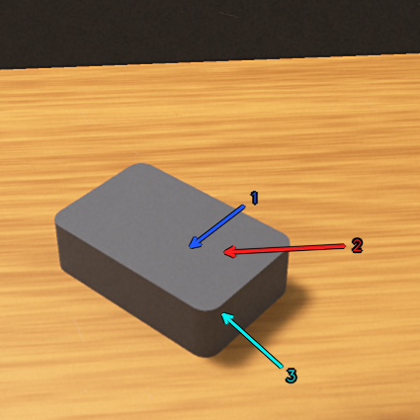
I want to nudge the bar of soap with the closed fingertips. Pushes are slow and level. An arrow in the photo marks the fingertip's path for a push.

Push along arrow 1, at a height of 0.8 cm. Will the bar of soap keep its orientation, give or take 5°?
Yes
